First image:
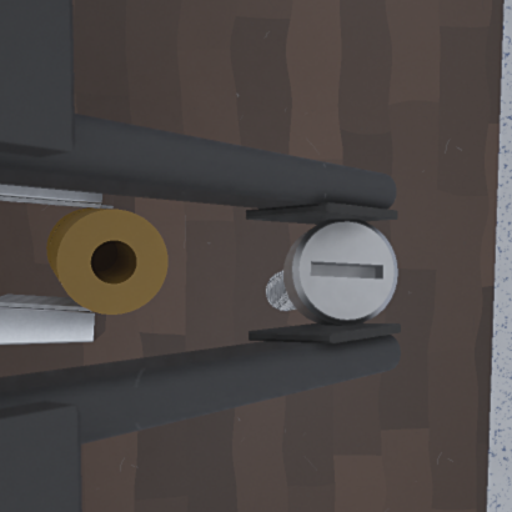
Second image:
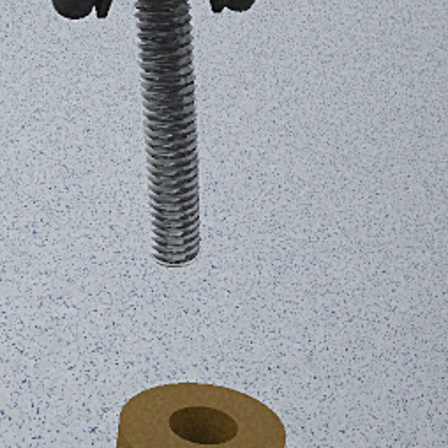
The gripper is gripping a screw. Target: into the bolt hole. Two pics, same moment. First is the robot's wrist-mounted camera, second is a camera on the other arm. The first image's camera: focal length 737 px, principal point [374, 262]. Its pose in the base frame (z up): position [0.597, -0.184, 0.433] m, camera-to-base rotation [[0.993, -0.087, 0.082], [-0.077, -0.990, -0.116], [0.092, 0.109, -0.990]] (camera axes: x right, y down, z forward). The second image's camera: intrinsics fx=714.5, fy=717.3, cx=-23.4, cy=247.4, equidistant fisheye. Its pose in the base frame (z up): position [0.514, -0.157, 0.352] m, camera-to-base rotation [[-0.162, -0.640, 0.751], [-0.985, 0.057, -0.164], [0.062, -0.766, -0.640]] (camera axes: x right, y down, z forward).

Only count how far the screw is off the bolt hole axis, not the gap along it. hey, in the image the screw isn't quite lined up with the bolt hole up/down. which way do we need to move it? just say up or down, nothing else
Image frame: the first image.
up

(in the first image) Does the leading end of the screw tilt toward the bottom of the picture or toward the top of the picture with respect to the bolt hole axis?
Down

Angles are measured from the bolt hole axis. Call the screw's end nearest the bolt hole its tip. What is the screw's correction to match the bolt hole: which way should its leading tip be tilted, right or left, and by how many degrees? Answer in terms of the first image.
Left, 9 degrees

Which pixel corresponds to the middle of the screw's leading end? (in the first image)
[284, 291]

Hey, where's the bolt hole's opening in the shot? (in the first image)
[114, 262]

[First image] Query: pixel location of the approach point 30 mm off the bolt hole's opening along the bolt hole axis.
[137, 275]

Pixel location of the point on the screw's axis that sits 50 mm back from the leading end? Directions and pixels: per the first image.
[346, 270]

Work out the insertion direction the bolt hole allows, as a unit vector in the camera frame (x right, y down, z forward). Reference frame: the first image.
[-0.44, -0.07, 0.89]

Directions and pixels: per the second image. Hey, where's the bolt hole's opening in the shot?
[203, 424]

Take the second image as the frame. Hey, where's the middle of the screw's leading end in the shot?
[175, 255]

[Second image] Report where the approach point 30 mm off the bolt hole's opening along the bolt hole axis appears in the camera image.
[236, 181]

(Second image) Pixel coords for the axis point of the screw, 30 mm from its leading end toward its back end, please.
[167, 68]

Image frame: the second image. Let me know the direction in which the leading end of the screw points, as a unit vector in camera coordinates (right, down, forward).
[0.16, 0.86, 0.48]

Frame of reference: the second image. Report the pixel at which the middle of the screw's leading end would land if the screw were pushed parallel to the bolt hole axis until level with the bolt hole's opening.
[169, 315]

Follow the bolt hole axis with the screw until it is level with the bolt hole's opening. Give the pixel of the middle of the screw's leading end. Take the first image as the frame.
[268, 286]
